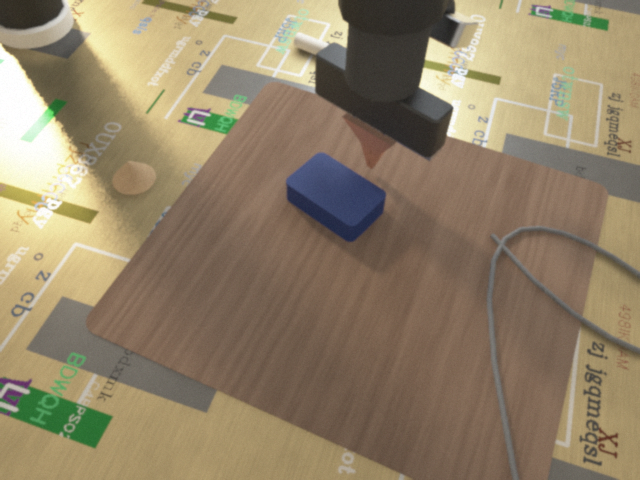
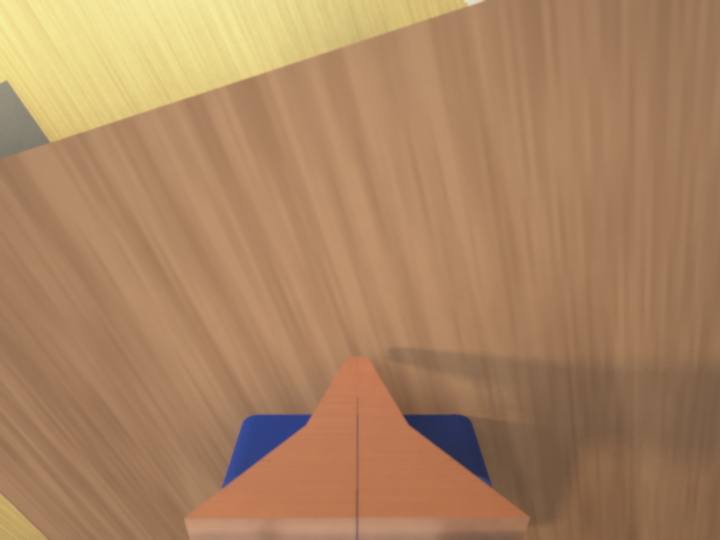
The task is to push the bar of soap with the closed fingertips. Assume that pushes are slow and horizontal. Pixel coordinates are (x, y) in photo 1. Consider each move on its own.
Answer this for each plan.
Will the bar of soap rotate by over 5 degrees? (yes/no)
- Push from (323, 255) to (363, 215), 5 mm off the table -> yes
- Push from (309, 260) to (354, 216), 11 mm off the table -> yes
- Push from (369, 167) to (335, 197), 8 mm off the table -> no
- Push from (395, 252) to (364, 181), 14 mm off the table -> yes
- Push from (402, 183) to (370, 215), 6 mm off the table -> yes
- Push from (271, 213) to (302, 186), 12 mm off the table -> yes
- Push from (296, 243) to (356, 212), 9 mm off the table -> yes
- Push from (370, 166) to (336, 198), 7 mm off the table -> no
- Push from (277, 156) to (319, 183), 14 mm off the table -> no
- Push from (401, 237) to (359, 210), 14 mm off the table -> no
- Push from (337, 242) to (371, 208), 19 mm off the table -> yes
